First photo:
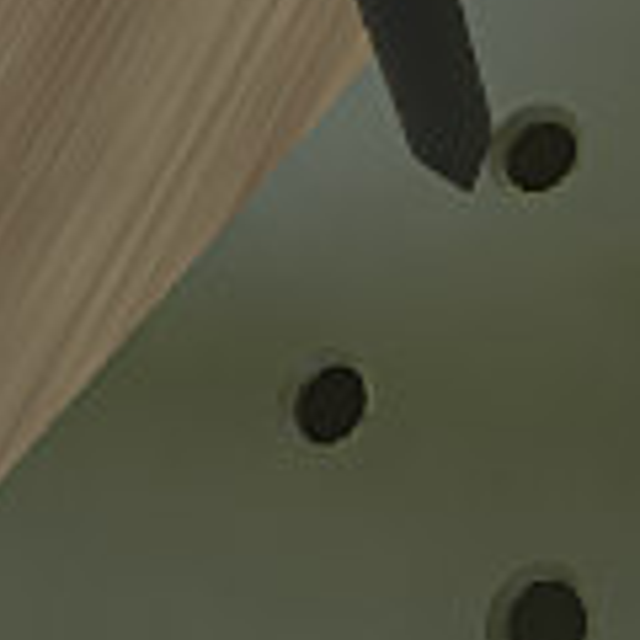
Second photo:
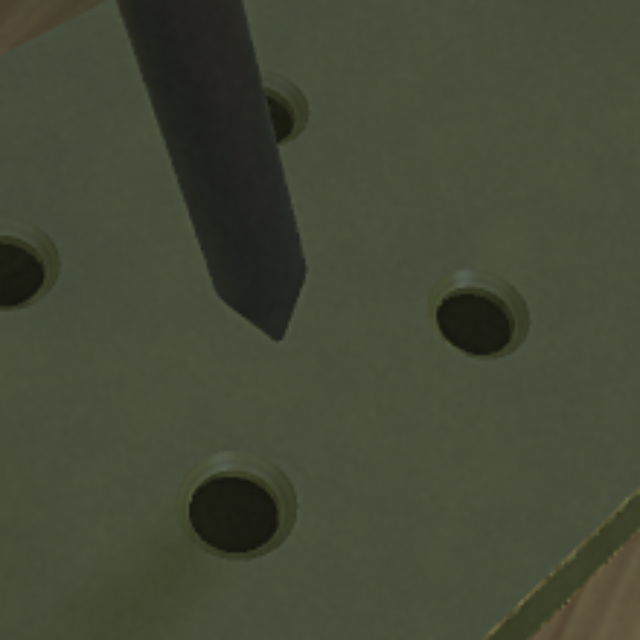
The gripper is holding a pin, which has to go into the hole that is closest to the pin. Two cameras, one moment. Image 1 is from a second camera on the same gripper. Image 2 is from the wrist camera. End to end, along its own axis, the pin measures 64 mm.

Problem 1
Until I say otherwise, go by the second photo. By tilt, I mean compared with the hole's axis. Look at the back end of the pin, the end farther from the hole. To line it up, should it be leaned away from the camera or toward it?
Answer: Away
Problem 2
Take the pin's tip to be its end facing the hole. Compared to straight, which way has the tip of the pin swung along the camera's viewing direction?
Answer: Away from the camera
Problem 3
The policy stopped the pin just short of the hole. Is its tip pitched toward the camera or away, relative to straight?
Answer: Its tip is pitched away from the camera.
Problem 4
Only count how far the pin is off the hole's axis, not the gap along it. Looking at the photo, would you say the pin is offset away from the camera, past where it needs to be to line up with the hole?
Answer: Yes
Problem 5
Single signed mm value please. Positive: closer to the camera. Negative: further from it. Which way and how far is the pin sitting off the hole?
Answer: -6.3
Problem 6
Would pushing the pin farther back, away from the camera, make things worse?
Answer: Yes
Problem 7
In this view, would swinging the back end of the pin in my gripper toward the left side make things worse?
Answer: Yes
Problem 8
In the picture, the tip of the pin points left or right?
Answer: right
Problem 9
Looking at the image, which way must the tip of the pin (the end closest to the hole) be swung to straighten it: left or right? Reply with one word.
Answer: left
